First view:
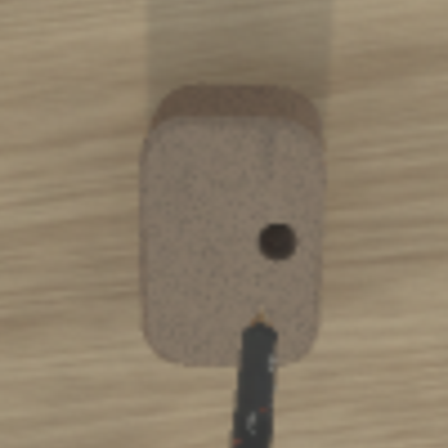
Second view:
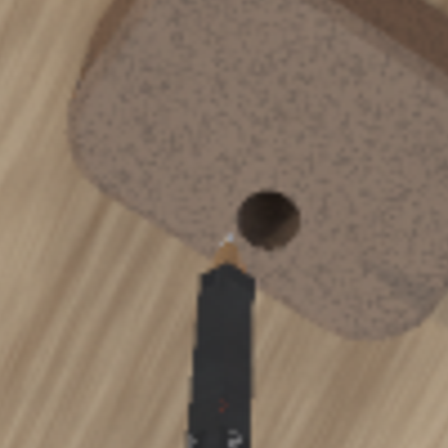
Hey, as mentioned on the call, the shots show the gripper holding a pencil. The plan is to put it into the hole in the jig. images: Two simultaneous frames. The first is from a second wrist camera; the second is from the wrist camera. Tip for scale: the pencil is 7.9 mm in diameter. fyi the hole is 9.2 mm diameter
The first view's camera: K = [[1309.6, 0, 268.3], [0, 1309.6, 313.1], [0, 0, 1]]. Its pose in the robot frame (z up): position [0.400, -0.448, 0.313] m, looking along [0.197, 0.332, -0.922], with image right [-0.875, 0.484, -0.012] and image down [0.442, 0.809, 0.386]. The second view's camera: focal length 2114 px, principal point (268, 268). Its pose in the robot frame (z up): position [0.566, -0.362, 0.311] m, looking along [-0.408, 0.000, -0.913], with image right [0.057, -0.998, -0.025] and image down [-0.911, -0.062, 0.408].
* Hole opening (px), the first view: (277, 242)
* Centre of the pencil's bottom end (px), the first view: (262, 308)
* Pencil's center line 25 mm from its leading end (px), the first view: (258, 355)
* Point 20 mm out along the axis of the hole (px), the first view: (276, 273)
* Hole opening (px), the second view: (268, 220)
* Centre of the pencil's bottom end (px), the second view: (229, 237)
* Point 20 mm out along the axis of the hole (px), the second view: (264, 278)
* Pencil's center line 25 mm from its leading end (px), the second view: (224, 318)
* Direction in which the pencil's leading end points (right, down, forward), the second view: [0.00, -0.41, 0.91]
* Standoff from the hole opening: 2.15 cm
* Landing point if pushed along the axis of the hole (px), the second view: (235, 177)
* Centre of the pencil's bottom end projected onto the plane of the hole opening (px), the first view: (263, 272)
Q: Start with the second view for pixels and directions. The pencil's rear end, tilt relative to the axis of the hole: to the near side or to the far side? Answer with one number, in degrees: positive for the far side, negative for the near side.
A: 0
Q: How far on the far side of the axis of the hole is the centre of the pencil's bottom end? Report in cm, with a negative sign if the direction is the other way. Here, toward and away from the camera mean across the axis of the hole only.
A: -0.62
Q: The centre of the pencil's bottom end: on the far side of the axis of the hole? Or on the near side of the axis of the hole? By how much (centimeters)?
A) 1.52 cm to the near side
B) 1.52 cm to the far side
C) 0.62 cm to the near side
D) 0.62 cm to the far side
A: C
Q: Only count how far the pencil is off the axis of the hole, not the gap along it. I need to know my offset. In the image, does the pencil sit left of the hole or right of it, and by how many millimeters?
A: Left of it, 5.2 mm
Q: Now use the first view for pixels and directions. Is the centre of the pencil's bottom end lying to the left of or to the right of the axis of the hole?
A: Left
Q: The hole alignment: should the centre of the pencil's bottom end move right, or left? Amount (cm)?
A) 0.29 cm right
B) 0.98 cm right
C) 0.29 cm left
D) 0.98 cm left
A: A
